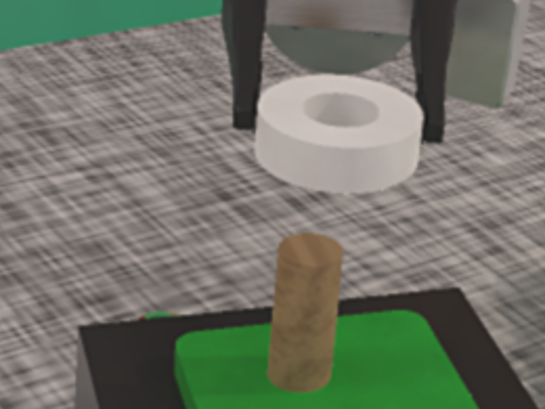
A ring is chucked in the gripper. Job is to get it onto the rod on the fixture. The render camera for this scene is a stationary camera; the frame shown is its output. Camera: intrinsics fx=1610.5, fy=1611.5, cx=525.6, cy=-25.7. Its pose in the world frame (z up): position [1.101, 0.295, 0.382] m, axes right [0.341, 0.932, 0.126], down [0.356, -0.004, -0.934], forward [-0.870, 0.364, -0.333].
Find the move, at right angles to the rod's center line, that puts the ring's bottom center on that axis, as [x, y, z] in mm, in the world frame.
[-1.9, -5.6, 0.0]
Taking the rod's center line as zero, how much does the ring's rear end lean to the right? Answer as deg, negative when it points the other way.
0
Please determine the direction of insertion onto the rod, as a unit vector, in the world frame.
[0.00, 0.00, -1.00]
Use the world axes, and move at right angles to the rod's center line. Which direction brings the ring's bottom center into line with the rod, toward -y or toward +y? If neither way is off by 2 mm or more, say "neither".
-y
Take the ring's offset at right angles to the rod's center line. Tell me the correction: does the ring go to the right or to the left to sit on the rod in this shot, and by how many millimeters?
To the left, 5.9 millimeters
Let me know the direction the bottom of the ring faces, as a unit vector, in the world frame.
[-0.01, 0.00, -1.00]
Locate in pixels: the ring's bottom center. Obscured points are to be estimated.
[336, 154]
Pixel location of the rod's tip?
[310, 249]
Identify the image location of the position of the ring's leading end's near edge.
[333, 193]
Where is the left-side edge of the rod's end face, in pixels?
[278, 246]
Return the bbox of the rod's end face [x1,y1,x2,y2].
[278, 233, 343, 265]
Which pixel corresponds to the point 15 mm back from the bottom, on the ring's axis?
[340, 115]
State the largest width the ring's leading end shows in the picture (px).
163 px
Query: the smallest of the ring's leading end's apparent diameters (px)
75 px
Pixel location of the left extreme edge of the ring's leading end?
[254, 147]
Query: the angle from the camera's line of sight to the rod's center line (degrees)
60 degrees
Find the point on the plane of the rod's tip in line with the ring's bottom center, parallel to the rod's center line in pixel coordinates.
[327, 250]
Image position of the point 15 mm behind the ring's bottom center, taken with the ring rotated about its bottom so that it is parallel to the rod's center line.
[340, 115]
